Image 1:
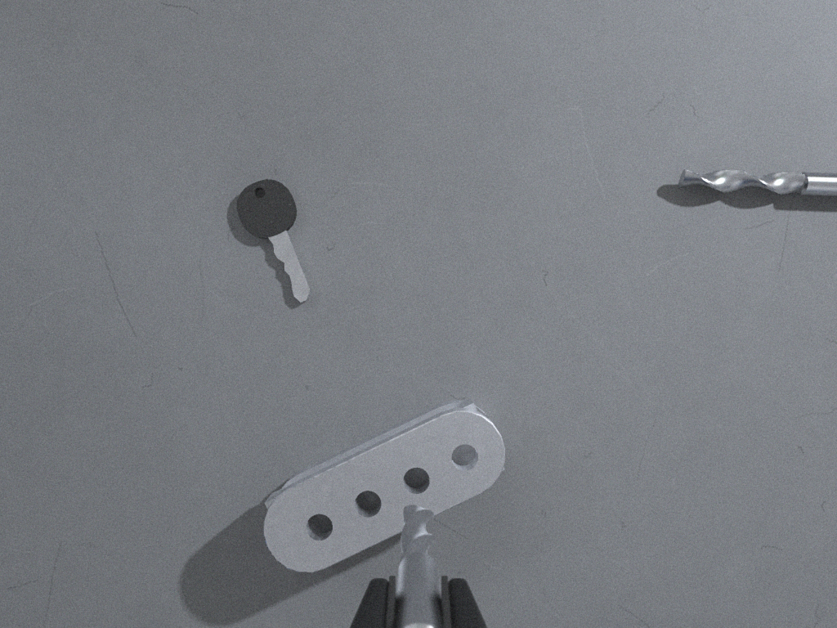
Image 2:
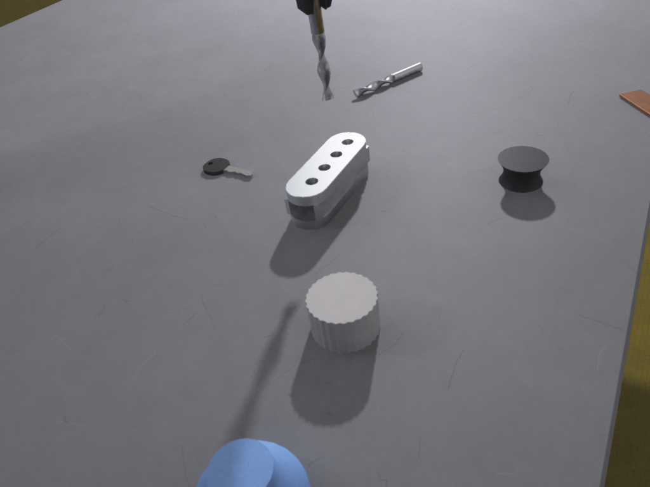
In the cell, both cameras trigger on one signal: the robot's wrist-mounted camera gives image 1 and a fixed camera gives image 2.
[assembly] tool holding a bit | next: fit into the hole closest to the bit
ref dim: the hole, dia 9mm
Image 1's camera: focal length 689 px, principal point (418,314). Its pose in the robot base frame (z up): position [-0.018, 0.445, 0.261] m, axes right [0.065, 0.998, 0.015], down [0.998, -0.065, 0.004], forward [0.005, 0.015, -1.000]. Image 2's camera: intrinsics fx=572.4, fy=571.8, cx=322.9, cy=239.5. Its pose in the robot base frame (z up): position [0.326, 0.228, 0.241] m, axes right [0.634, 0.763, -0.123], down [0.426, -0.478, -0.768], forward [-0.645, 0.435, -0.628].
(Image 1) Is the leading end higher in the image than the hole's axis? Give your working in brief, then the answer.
Leading end at (418,513), hole at (416,480)
Gap along the axis ≈ 42.8 mm
Pushed straight in, it lands at (416,476)
Its miss has a component of 4.4 px up in the image
Scale that way ≈ 2.95 px/mm
Offset = 4.4 / 2.95 = 1.5 mm
Answer: yes
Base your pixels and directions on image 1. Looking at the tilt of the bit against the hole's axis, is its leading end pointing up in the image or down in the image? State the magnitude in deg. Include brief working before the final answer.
Leading end at (418,513)
50 mm back along its center line: (418,580)
If it were straight, that would be at (422,585)
The difference has a component of 4.6 px up in the image
At about 4.88 px/mm, that's 4.6 / 4.88 = 0.9 mm
Its rear end leans asin(0.9 / 50) = 1° that way, so its leading end points down in the image
Answer: down, 1°
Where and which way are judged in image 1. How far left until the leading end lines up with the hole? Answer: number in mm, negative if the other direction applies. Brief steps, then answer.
Leading end at (418,513), hole at (416,480)
Gap along the axis ≈ 42.8 mm
Pushed straight in, it lands at (416,476)
Its miss has a component of 0.1 px right
Scale that way ≈ 2.95 px/mm
Offset = 0.1 / 2.95 = 0.0 mm
Answer: 0.0
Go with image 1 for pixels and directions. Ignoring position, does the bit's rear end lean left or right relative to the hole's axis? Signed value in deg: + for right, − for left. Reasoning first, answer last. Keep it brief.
Leading end at (418,513)
50 mm back along its center line: (418,580)
If it were straight, that would be at (422,585)
The difference has a component of 3.8 px left
At about 4.89 px/mm, that's 3.8 / 4.89 = 0.8 mm
Its rear end leans asin(0.8 / 50) = 1° that way, so its leading end points right
Answer: -1
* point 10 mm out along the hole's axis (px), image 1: (416,488)
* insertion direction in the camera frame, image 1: [-0.02, 0.00, 1.00]
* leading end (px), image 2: (328,99)
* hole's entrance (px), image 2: (336,154)
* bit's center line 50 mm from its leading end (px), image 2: (316,24)
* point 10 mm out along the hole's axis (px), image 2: (334,142)
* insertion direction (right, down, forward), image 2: [0.12, 0.77, 0.63]
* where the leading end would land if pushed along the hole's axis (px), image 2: (335,153)
